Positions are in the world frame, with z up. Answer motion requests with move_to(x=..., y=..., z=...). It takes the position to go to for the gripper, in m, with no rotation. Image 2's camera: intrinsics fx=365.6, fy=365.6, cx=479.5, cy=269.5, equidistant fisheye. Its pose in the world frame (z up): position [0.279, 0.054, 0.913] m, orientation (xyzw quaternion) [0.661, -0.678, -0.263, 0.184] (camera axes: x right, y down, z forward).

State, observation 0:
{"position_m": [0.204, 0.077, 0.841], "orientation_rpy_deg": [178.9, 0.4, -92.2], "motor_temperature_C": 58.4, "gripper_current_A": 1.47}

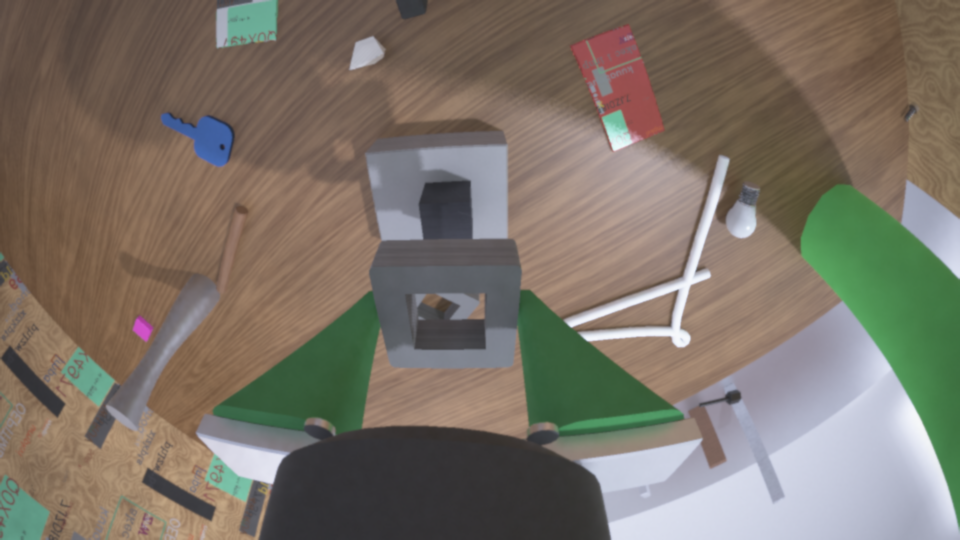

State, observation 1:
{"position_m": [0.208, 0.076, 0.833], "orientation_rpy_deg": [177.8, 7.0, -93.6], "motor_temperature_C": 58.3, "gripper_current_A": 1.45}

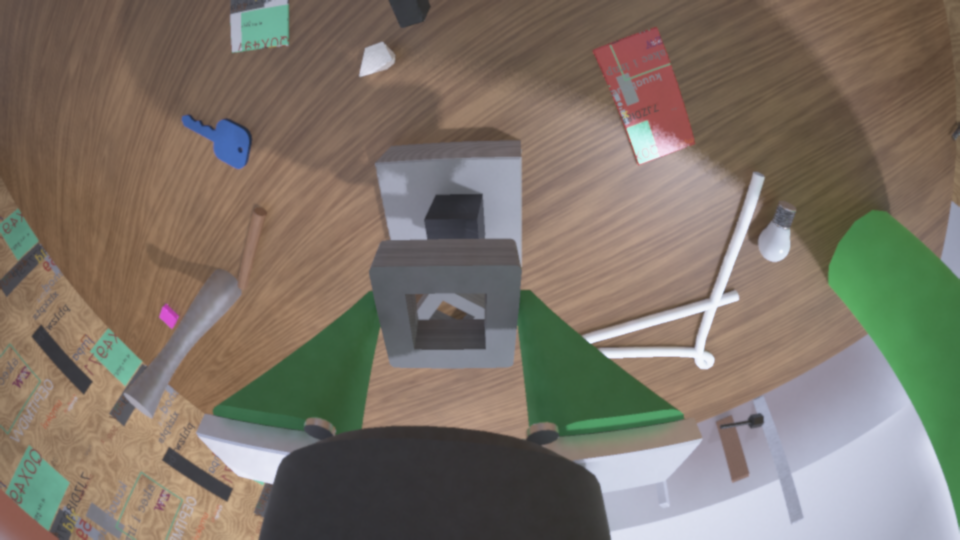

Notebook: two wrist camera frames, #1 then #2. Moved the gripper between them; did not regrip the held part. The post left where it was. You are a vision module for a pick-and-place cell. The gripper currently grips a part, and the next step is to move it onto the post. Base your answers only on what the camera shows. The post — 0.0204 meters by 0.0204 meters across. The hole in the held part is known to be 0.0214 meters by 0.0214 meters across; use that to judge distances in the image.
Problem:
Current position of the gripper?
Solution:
[0.208, 0.076, 0.833]
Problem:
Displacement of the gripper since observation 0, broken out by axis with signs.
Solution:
[0.004, -0.001, -0.008]
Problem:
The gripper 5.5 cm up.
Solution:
move_to(x=0.208, y=0.076, z=0.888)
